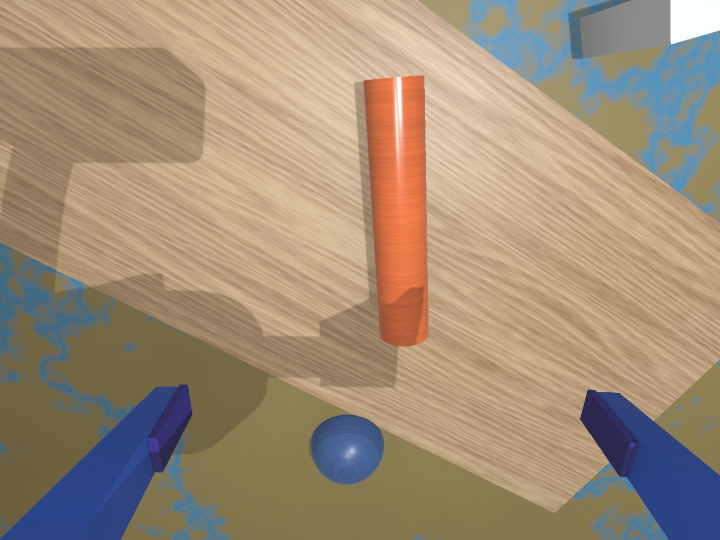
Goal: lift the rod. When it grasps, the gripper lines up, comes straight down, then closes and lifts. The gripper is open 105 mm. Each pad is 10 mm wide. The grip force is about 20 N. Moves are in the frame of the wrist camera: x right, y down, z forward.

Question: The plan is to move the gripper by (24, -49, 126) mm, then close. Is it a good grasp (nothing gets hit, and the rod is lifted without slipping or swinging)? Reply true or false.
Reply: false
